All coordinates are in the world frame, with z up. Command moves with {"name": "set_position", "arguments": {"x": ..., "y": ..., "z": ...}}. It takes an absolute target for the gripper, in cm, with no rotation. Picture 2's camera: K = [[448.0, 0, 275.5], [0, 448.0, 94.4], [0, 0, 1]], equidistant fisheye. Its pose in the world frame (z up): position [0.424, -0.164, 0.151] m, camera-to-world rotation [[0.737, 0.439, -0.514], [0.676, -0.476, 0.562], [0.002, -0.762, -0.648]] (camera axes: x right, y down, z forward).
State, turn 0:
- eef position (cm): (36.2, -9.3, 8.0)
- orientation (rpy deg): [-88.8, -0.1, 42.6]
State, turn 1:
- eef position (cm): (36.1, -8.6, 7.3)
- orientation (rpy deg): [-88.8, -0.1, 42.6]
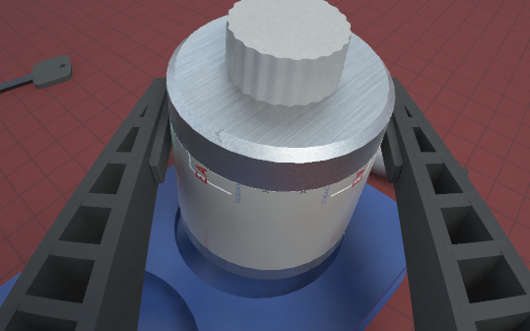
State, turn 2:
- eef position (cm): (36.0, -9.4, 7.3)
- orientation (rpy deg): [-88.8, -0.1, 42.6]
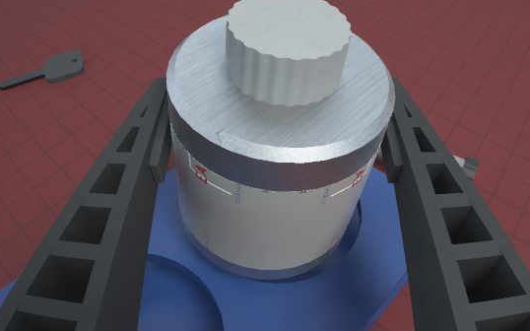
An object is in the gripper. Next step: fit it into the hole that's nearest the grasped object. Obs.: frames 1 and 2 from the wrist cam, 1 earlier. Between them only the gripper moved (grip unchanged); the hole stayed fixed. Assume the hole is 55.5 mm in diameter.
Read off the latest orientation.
[-88.8, -0.1, 42.6]
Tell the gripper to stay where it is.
{"name": "set_position", "arguments": {"x": 36.0, "y": -9.4, "z": 7.3}}
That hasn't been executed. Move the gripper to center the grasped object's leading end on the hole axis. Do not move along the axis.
{"name": "set_position", "arguments": {"x": 36.1, "y": -8.9, "z": 7.3}}
